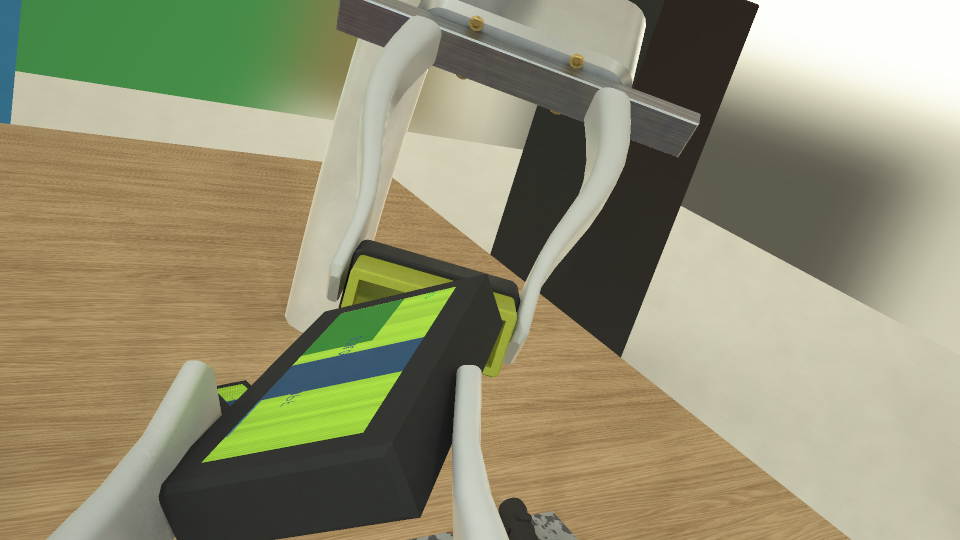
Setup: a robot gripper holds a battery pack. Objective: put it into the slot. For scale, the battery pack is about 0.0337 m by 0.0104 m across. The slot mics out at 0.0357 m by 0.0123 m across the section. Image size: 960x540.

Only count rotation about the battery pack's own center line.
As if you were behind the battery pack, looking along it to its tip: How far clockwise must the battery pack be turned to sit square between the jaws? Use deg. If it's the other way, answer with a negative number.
18
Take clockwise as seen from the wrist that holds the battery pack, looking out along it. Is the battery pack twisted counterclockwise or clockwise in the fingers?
counterclockwise
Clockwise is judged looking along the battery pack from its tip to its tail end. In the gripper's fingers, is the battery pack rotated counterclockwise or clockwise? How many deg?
clockwise, 18 degrees
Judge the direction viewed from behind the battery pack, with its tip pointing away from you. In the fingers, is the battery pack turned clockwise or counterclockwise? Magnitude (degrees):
counterclockwise, 18 degrees
